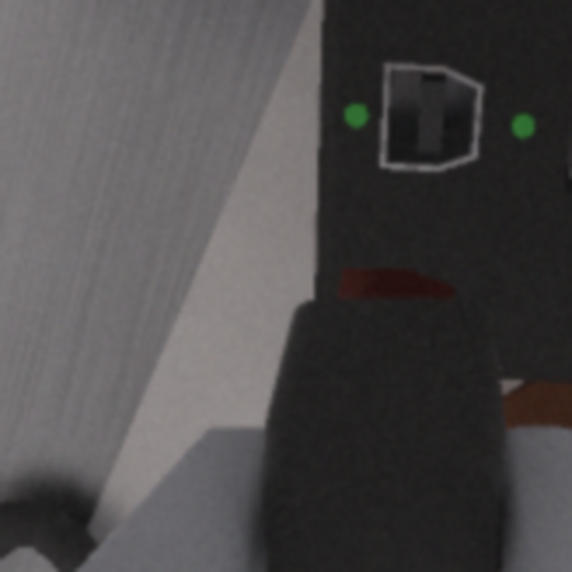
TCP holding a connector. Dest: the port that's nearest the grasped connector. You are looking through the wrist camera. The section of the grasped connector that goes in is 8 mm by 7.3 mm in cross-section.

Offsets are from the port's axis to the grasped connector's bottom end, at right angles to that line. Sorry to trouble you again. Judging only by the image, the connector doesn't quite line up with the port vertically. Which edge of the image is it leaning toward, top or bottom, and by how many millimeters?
Bottom, 4.5 mm
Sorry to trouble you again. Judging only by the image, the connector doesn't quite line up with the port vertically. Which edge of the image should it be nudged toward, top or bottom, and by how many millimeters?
Top, 4.5 mm
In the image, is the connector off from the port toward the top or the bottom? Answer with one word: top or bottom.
bottom
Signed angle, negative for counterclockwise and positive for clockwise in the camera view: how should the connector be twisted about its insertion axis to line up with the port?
4°
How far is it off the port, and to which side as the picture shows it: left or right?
2.0 mm to the left
